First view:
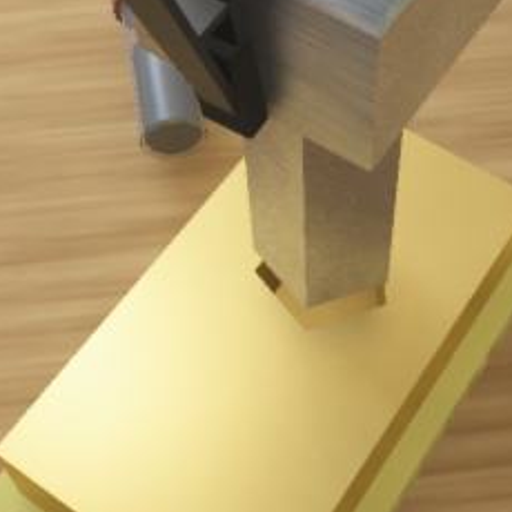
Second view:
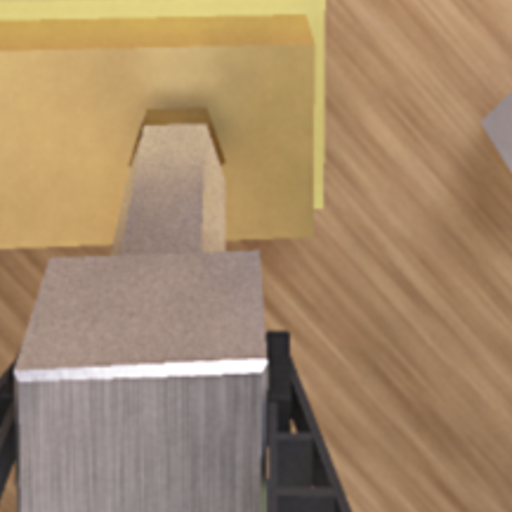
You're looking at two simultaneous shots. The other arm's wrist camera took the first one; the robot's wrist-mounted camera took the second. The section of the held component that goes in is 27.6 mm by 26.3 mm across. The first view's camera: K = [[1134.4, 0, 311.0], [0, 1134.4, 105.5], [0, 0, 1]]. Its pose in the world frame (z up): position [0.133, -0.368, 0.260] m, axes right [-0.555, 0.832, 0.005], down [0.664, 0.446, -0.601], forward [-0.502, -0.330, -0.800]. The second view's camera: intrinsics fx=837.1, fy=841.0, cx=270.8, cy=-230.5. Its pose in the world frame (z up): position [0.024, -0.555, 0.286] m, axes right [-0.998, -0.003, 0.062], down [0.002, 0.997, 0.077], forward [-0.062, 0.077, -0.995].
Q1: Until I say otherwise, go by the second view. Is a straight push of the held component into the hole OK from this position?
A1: Yes. It's lined up and straight, so slide it straight in.
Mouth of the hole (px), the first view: (325, 268)
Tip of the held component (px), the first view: (325, 246)
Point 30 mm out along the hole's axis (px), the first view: (327, 190)
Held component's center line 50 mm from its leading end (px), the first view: (327, 93)
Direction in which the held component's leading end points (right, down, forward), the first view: [0.01, 0.60, 0.80]
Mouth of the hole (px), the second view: (177, 148)
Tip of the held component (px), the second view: (175, 166)
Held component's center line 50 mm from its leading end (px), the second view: (162, 288)
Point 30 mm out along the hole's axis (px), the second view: (171, 211)
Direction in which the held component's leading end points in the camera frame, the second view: [-0.06, -0.07, 1.00]
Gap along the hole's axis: 9.1 mm
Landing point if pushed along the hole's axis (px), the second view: (177, 148)
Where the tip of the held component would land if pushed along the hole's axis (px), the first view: (325, 268)
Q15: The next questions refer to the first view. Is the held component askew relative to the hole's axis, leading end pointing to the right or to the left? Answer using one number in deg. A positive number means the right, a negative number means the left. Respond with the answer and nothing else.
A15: +0.6
